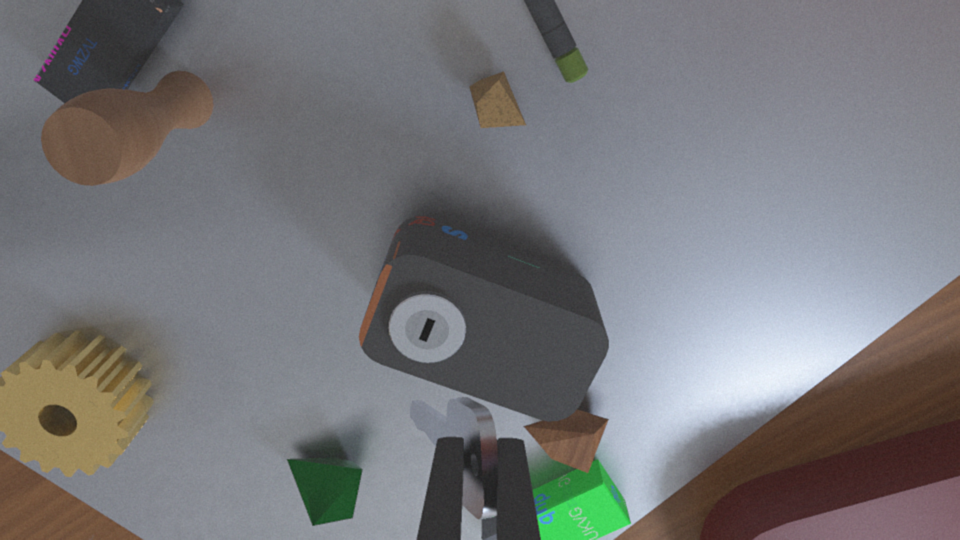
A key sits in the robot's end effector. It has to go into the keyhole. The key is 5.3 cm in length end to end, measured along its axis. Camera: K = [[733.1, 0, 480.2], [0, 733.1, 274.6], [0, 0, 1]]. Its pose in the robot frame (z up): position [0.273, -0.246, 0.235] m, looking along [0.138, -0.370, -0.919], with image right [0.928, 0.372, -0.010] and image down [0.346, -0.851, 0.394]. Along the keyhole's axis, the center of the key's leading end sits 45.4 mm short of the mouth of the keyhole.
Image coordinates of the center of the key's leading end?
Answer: (414, 413)
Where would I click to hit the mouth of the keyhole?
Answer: (427, 329)
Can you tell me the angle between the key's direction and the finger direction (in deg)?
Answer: 38.8 degrees
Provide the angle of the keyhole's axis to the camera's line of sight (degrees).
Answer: 27.9 degrees
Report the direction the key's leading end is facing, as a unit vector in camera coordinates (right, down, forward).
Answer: [-0.34, -0.01, 0.94]
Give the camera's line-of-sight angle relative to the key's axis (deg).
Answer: 18.6 degrees
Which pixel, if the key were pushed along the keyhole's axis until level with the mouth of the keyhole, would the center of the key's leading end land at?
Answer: (428, 327)
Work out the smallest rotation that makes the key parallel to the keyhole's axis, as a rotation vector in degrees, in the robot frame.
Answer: [28, -12, 0]
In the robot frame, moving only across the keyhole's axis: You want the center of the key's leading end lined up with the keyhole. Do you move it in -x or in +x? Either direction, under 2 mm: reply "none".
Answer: none
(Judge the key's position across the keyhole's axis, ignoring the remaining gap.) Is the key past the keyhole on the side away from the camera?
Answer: No
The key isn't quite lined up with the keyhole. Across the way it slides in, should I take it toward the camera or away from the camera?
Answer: away
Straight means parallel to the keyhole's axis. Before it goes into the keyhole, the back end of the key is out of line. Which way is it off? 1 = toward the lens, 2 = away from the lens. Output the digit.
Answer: 1
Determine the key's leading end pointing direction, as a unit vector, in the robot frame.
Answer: [-0.19, -0.46, -0.86]
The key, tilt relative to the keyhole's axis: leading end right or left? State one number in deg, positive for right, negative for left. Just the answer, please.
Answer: -16.4
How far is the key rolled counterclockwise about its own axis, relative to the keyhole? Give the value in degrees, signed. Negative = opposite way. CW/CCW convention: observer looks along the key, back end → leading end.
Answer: 21.0
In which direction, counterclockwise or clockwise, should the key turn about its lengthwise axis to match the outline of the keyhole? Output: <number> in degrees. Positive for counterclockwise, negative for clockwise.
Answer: -21.0
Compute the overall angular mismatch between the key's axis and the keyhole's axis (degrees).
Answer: 30.1 degrees
